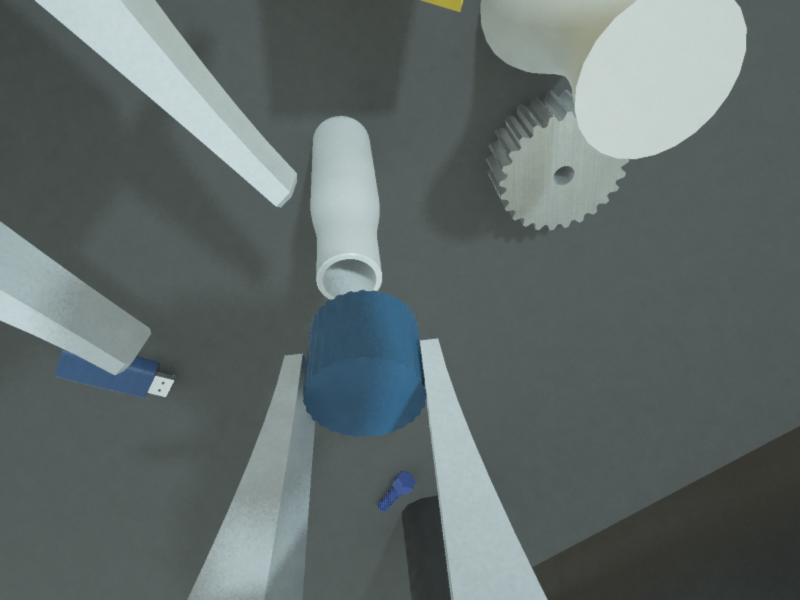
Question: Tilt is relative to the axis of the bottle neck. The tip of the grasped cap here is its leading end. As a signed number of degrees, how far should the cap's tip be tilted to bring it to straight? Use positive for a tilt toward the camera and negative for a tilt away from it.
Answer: +3°

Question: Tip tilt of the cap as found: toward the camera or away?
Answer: As found, the tip is tilted 3° away from the camera.

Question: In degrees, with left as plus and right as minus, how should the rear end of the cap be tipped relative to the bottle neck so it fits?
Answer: -3°

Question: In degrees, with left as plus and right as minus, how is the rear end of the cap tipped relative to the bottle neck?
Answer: +3°

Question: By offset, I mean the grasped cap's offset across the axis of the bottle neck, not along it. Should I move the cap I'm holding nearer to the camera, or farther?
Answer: I should move it farther.

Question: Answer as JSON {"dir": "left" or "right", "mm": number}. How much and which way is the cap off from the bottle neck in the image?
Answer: {"dir": "right", "mm": 2.6}
